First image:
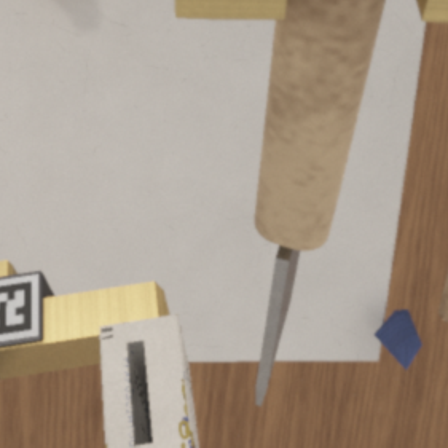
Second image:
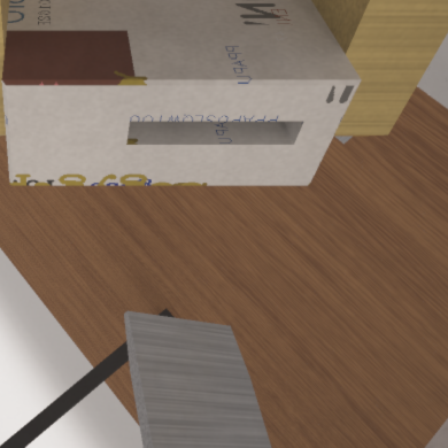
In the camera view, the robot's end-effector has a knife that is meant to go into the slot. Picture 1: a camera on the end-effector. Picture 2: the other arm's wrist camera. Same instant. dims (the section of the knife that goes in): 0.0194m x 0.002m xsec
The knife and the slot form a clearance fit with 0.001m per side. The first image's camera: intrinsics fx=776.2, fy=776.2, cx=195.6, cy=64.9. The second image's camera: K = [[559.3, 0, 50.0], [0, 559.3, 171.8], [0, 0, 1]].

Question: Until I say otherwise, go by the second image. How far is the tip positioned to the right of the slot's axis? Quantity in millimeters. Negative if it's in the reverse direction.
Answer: -9.8

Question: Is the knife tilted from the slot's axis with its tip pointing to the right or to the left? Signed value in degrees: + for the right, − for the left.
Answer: -3

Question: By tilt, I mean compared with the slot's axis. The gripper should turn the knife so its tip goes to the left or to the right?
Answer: So the tip goes to the right.

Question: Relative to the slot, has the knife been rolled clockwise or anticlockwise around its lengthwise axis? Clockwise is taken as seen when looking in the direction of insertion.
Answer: clockwise

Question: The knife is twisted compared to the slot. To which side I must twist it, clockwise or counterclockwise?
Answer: Counterclockwise

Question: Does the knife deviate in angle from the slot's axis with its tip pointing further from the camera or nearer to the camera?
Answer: nearer

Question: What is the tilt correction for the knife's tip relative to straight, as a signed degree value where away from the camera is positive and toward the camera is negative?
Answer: +6°

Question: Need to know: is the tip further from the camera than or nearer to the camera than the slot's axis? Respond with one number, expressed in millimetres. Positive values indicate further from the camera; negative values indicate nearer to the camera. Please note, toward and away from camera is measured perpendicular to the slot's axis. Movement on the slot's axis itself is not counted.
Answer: 26.3

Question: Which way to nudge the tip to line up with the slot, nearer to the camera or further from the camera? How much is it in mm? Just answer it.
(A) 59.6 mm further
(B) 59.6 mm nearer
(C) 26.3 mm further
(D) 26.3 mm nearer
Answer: D

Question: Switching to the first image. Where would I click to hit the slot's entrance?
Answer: (139, 390)

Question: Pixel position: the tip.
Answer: (270, 360)

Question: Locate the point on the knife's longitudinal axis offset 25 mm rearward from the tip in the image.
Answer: (281, 301)

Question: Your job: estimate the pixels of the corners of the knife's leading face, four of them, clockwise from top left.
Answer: (279, 318), (284, 319), (261, 406), (256, 404)

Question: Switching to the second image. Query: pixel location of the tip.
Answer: (179, 320)

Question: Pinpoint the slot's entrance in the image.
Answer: (213, 133)

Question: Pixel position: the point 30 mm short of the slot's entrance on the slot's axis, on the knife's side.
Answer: (282, 363)

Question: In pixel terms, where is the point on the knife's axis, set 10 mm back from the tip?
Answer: (195, 388)

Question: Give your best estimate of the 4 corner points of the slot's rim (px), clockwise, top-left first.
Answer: (129, 121), (304, 121), (294, 144), (126, 144)

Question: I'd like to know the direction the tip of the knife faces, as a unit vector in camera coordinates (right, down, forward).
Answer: [-0.08, -0.77, 0.63]

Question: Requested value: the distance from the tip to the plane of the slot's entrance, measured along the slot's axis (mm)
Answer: 10.3

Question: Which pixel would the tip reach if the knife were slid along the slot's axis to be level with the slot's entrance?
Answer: (169, 262)

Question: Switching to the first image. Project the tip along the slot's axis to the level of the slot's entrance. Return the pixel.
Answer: (270, 376)

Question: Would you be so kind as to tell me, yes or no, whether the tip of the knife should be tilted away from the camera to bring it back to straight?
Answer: Yes
